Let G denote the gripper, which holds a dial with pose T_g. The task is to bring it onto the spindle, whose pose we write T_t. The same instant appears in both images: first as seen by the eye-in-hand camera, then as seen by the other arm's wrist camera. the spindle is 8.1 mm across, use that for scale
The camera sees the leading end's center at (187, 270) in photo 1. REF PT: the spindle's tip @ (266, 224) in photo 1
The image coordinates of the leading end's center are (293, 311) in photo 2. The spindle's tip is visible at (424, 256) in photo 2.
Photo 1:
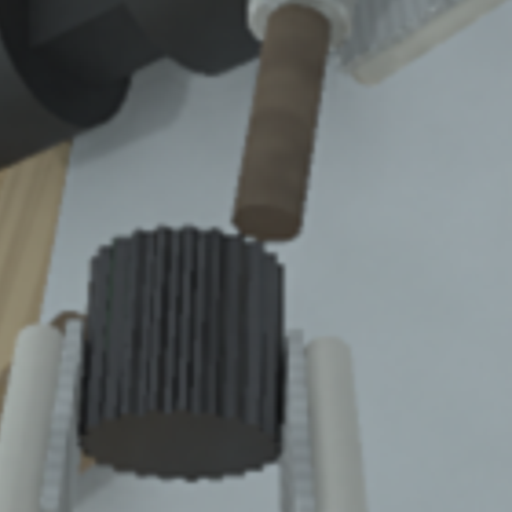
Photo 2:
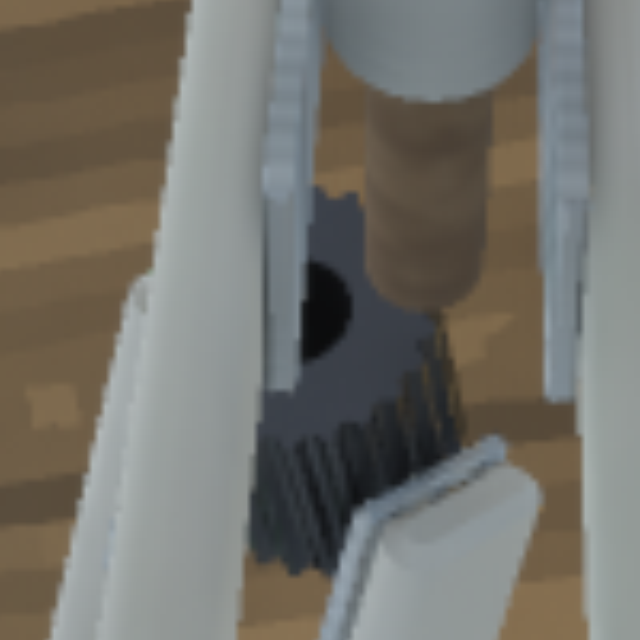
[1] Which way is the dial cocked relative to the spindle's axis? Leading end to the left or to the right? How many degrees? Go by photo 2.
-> 8 deg left
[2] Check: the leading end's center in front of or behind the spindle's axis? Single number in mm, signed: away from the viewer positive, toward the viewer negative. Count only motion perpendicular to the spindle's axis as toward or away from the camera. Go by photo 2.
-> 1.7
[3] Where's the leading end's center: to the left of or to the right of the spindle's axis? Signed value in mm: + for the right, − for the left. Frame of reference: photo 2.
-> -9.0
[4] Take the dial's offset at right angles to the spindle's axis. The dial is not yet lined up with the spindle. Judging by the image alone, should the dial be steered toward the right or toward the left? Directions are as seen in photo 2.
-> Toward the right
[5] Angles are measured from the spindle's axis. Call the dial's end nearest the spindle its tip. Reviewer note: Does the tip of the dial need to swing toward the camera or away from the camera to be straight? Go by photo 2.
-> The tip needs to swing 3° toward the camera.
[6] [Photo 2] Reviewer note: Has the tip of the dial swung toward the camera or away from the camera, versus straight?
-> The tip has swung 3° away from the camera.
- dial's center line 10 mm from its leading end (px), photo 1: (183, 359)
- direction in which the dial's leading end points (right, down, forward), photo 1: [0.03, -0.86, 0.52]
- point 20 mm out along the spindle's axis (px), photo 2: (420, 393)
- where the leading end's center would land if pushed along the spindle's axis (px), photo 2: (290, 235)
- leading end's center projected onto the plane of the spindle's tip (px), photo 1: (203, 187)
